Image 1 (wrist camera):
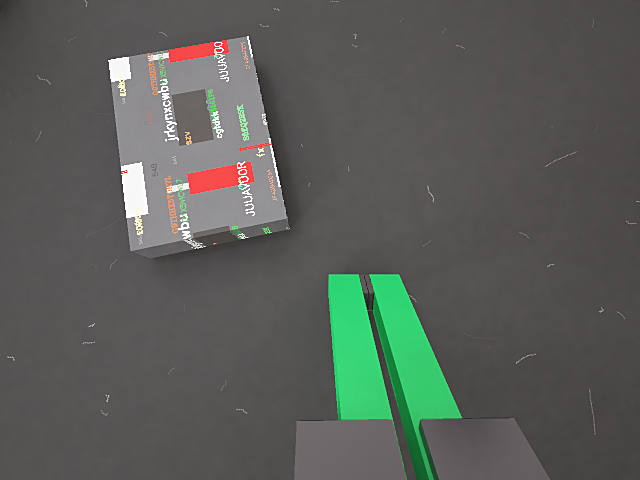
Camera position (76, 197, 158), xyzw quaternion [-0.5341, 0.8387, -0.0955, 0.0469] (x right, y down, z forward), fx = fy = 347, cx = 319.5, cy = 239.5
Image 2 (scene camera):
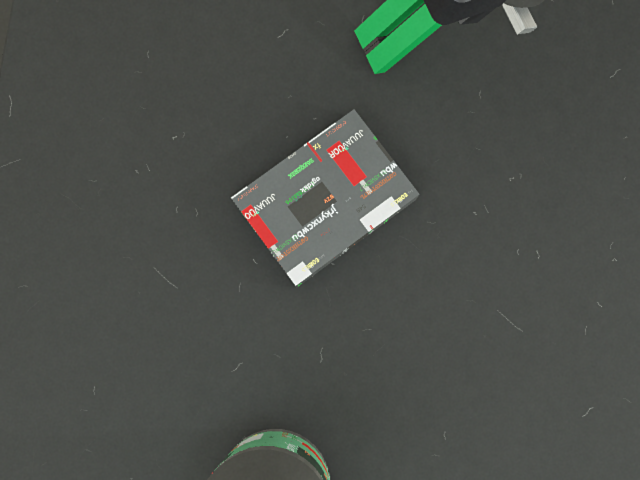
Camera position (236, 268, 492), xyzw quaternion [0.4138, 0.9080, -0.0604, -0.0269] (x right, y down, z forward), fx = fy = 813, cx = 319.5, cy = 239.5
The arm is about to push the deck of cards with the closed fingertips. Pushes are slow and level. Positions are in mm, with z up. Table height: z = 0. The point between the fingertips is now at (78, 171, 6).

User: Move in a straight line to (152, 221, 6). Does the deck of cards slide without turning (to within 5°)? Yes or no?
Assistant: No

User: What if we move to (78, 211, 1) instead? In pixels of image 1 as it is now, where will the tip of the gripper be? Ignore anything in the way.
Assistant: (280, 322)

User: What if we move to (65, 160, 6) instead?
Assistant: (398, 300)

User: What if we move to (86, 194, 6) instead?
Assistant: (307, 290)
